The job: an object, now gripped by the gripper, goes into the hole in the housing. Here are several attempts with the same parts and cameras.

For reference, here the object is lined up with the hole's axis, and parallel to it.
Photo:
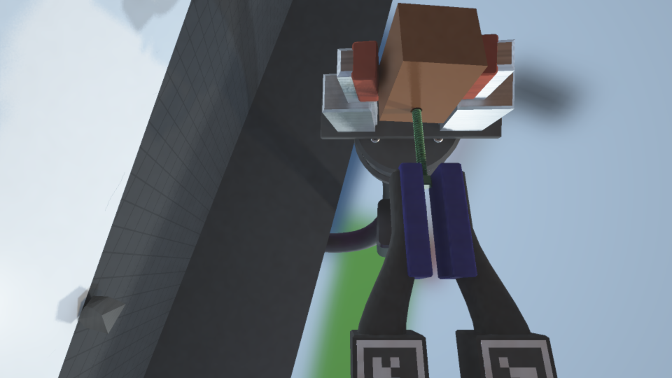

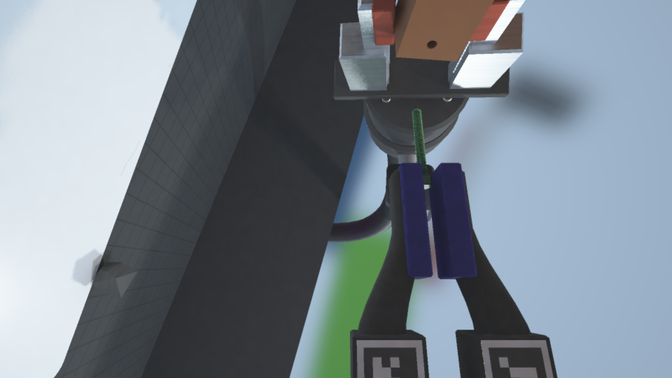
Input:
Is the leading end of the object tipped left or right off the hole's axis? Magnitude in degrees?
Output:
Left, 0.6°
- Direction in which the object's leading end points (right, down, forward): [0.00, -0.94, 0.33]

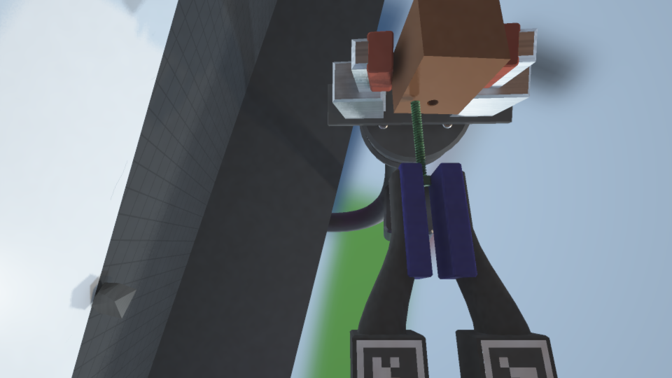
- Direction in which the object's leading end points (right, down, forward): [-0.07, -0.99, 0.09]

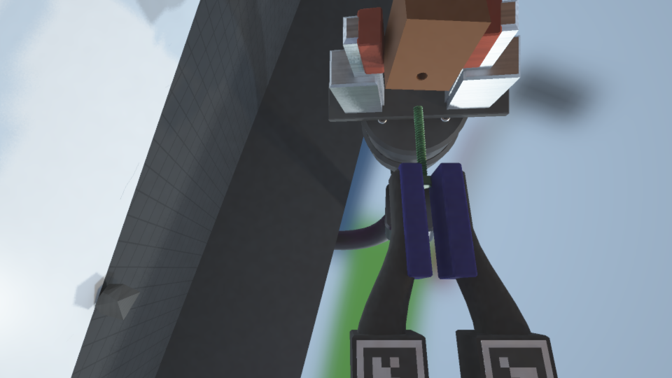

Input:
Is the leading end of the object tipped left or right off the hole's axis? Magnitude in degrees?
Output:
Right, 1.7°
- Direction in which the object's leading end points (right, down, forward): [0.00, -0.97, 0.25]

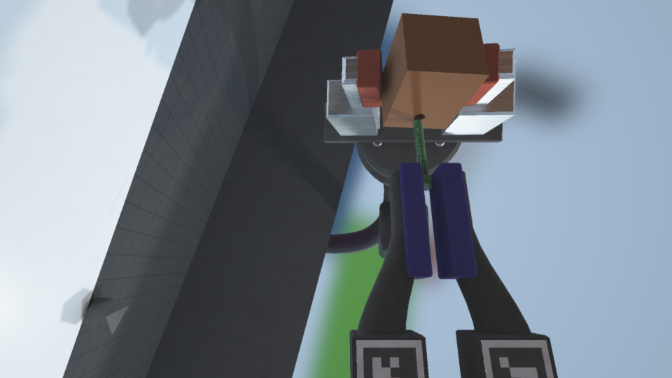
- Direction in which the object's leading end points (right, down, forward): [0.06, -0.85, 0.53]

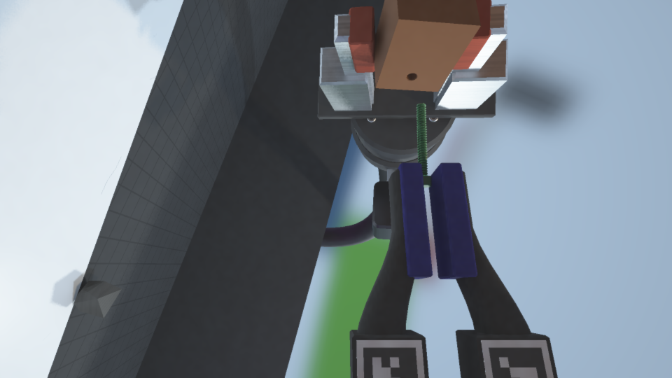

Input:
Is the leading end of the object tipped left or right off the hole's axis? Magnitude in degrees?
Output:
Right, 3.9°
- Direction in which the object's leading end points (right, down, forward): [0.02, -0.98, 0.18]
